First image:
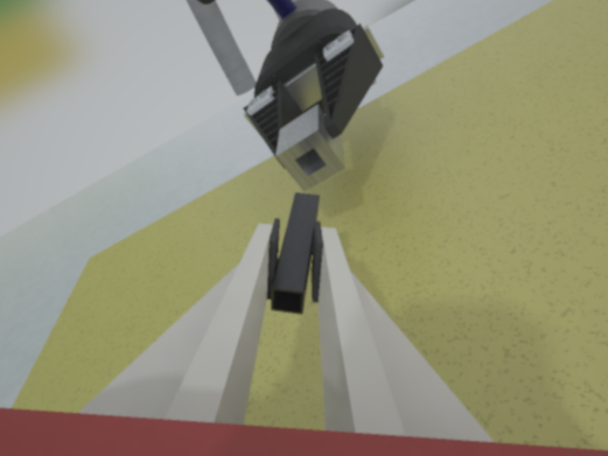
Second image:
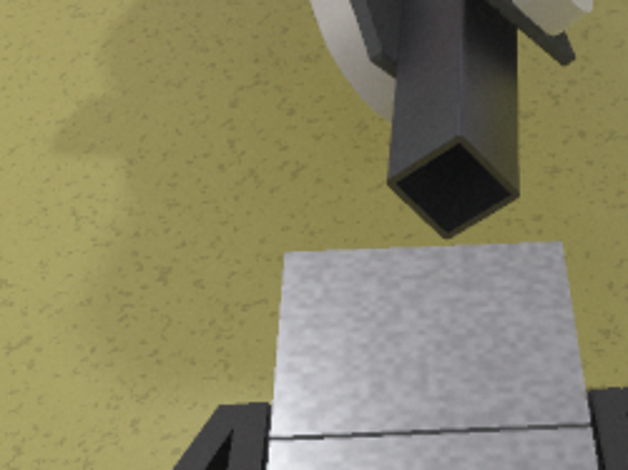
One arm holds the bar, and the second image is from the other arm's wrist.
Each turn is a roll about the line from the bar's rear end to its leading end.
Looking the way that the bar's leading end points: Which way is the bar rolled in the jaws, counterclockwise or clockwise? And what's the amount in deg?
0 degrees
